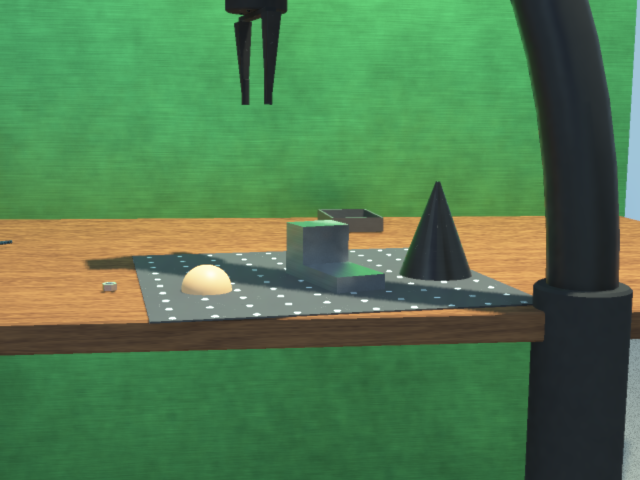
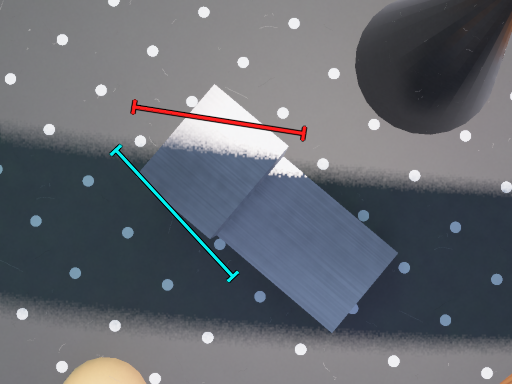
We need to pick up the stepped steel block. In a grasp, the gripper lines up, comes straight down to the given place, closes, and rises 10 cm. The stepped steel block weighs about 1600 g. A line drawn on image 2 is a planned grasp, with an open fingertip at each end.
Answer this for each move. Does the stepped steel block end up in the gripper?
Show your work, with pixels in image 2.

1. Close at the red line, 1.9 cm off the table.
Open fingertips: [134, 106] and [303, 133]
Way in: clear.
The fingers overlap it by 3.8 cm from their tips.
They meet a corner or a slope.
That's too steep for friction to hold.
Answer: No.
